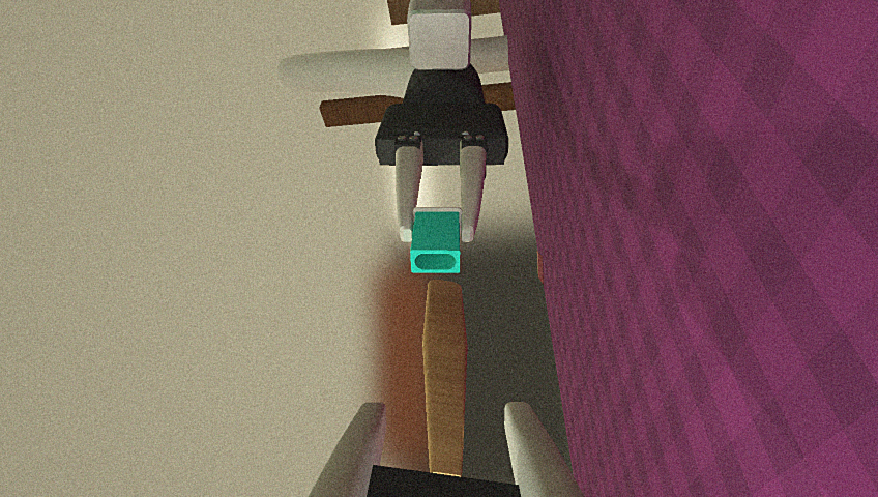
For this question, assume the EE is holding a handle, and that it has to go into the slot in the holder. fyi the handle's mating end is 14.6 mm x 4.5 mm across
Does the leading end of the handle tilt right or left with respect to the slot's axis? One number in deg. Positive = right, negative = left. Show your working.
Leading end at (444, 283)
50 mm back along its center line: (444, 335)
If it were straight, that would be at (442, 372)
The difference has a component of 0.8 px right
At about 2.93 px/mm, that's 0.8 / 2.93 = 0.3 mm
Its rear end leans asin(0.3 / 50) = 0° that way
Answer: 0
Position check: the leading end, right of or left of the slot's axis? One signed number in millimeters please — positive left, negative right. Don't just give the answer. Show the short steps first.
Leading end at (444, 283), slot at (435, 261)
Gap along the axis ≈ 19.8 mm
Pushed straight in, it lands at (445, 257)
Its miss has a component of 9.8 px right
Scale that way ≈ 2.11 px/mm
Offset = 9.8 / 2.11 = 4.6 mm
Answer: -4.6
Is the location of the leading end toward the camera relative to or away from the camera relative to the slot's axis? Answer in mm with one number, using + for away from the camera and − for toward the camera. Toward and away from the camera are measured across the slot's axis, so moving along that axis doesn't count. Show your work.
Leading end at (444, 283), slot at (435, 261)
Gap along the axis ≈ 19.8 mm
Pushed straight in, it lands at (445, 257)
Its miss has a component of 5.0 px toward the camera
Scale that way ≈ 1.71 px/mm
Offset = 5.0 / 1.71 = 2.9 mm
Answer: -2.9
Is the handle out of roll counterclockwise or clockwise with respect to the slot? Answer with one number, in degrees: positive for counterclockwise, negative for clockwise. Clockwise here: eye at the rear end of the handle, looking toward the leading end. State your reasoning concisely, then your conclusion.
Across its leading end, its midline runs from (434, 281) to (454, 284)
Matched to the slot, that would run from (434, 283) to (454, 283)
So it's rolled about 9° clockwise
Answer: -9
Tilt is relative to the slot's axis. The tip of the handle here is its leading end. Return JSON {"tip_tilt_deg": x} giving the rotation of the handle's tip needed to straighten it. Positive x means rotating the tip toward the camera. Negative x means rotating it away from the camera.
{"tip_tilt_deg": 18}
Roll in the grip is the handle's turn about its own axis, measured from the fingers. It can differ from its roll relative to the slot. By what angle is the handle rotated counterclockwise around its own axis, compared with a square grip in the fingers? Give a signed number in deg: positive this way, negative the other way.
-9
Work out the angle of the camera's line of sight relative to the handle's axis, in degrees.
20 degrees
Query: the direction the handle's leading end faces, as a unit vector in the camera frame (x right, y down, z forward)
[0.01, -0.29, 0.96]
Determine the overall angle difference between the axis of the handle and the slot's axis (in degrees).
18 degrees
